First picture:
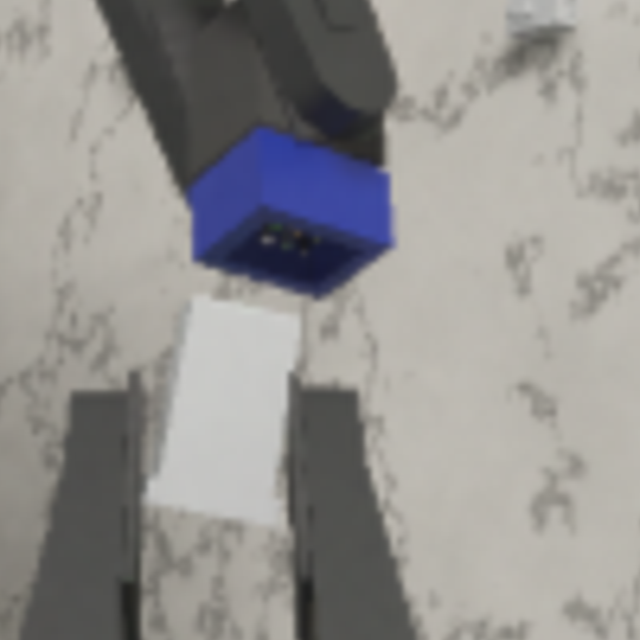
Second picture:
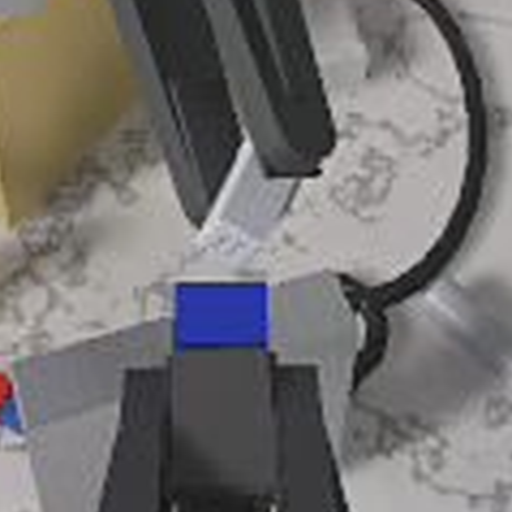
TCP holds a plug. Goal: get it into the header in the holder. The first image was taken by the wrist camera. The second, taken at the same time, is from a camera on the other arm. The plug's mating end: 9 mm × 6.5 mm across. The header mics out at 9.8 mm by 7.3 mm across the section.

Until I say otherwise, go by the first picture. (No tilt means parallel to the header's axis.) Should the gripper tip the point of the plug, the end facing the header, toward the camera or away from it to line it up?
Away from it
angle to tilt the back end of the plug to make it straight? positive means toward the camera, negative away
+21.7°
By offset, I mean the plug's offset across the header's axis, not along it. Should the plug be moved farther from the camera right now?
Yes
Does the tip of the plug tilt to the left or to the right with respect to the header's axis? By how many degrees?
right, 12.4°
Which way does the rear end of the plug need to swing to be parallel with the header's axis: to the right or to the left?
right
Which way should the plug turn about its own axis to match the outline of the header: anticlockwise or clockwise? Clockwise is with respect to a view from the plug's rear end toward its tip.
clockwise
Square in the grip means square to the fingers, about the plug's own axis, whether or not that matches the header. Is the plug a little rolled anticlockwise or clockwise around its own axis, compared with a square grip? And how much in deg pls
clockwise, 9.1°
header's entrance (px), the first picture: (292, 254)
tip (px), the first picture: (241, 309)
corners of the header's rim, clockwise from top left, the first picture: (220, 258), (268, 220), (364, 250), (316, 287)
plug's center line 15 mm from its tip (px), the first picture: (206, 498)
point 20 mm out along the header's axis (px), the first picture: (303, 483)
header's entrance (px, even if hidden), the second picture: (220, 306)
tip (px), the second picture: (228, 245)
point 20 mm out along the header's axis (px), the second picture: (218, 163)
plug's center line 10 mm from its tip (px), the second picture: (260, 180)
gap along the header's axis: 6 mm
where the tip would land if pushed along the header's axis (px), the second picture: (229, 289)
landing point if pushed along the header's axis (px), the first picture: (240, 246)
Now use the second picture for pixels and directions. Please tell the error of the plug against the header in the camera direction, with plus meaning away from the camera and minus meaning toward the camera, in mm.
-5 mm
